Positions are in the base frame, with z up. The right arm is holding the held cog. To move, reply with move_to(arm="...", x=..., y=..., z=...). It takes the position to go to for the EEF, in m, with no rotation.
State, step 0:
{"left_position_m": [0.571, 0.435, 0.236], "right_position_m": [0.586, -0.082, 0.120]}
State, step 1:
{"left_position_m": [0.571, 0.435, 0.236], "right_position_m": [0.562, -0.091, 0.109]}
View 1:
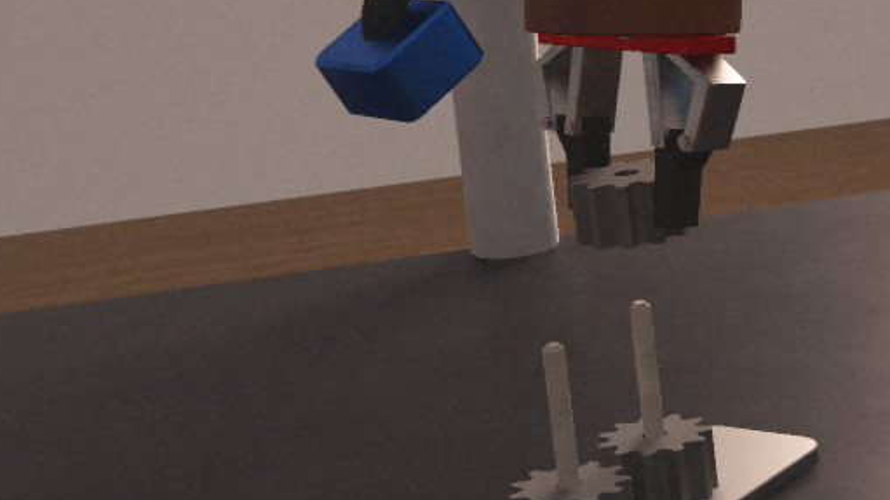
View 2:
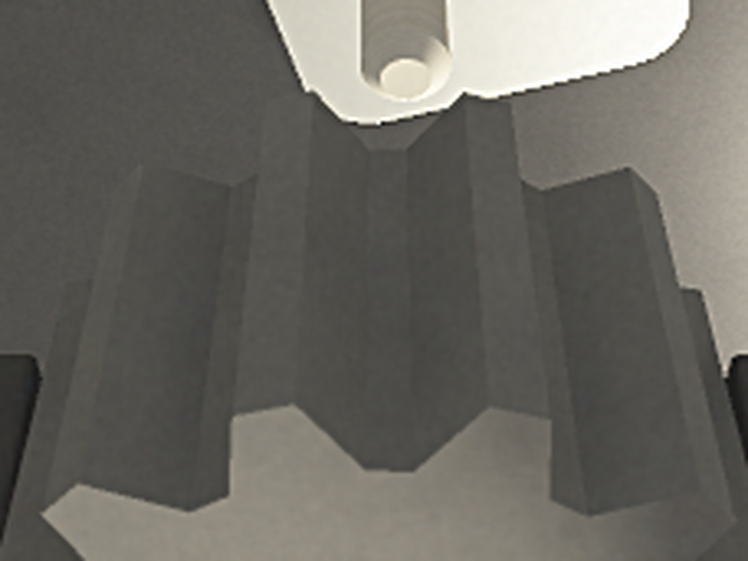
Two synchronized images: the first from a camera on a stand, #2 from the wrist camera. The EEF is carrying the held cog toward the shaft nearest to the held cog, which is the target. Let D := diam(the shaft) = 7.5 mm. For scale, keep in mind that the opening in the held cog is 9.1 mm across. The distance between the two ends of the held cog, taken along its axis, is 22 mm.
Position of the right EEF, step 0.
[0.586, -0.082, 0.120]

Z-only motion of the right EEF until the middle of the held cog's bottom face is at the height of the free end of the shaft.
move_to(arm="right", x=0.562, y=-0.091, z=0.084)

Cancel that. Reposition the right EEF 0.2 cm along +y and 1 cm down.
move_to(arm="right", x=0.562, y=-0.089, z=0.099)
